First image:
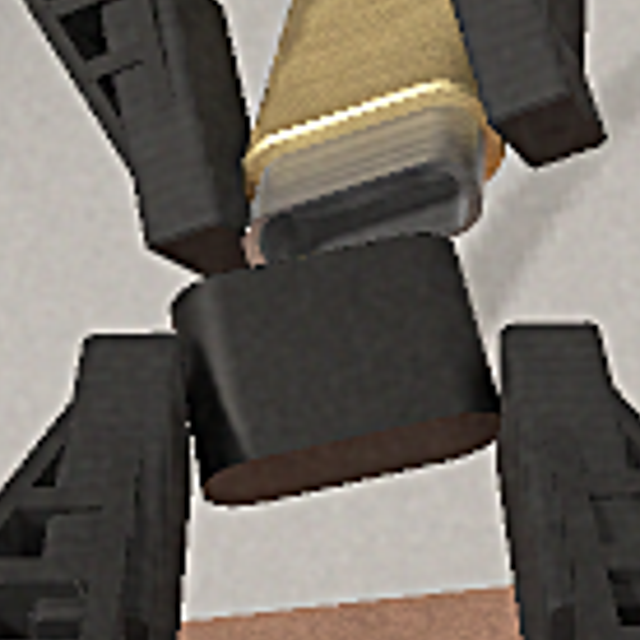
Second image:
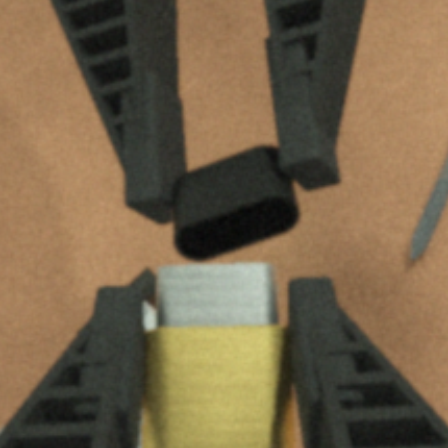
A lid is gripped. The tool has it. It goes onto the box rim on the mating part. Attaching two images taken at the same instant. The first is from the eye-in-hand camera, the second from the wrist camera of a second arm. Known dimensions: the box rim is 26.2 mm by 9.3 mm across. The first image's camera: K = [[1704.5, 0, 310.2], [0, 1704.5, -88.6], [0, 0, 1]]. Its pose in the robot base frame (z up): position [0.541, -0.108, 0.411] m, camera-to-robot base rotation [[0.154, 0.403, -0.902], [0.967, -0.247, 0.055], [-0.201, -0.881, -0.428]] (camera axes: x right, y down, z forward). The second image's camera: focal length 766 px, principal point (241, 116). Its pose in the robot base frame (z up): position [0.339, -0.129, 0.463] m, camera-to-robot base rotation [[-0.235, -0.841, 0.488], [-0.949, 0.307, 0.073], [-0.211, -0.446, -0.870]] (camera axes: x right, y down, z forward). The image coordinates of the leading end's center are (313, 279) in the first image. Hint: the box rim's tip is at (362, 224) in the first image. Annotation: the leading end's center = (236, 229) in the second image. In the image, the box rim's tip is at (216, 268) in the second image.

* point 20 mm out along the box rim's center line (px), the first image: (345, 335)
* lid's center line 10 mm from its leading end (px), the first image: (335, 373)
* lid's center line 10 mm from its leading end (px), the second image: (233, 200)
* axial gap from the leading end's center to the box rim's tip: 8.5 mm
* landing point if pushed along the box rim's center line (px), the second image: (237, 267)
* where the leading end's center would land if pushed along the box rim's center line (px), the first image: (322, 235)
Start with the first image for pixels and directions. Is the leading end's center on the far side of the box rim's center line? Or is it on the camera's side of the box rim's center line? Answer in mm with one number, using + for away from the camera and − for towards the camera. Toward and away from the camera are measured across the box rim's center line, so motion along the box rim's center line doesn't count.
2.2
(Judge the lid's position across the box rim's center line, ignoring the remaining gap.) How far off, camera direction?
2.2 mm too far from the camera.
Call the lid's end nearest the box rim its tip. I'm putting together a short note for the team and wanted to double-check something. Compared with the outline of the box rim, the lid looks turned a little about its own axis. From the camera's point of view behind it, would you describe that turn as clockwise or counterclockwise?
Clockwise
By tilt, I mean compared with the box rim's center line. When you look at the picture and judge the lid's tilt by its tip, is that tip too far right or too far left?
The tip is too far left.
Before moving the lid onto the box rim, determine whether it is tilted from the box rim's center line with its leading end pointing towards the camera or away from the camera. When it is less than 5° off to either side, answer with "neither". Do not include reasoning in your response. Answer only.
towards
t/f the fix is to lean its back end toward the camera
true
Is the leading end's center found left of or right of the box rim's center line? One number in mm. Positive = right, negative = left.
-3.9
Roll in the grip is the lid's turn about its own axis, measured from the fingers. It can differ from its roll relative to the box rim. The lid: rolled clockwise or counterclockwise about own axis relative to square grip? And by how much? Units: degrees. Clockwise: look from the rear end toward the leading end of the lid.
1° counterclockwise
